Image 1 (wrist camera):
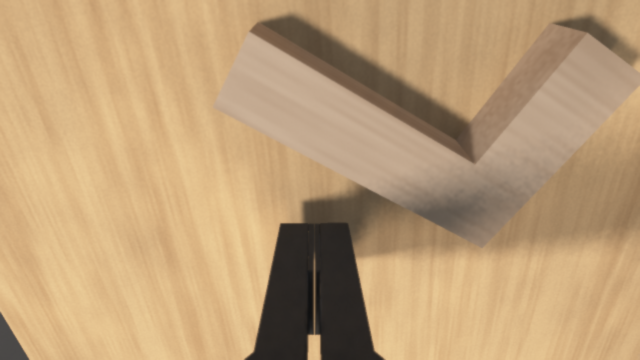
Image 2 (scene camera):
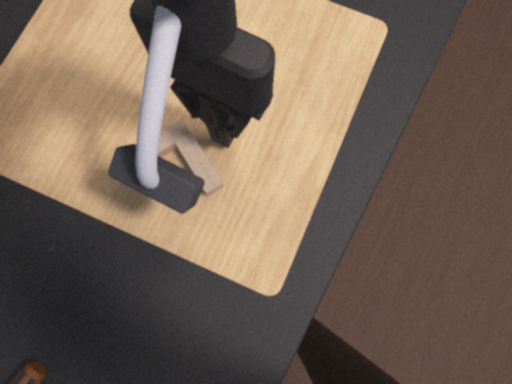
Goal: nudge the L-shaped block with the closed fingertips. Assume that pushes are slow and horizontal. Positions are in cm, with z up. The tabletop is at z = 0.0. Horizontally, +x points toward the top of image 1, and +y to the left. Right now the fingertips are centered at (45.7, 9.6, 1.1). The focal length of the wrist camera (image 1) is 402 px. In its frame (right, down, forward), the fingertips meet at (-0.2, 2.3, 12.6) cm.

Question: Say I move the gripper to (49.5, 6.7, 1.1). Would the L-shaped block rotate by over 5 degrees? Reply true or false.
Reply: false

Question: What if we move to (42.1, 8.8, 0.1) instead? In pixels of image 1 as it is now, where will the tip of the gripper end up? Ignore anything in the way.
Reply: (337, 312)

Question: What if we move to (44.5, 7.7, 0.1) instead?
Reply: (369, 264)
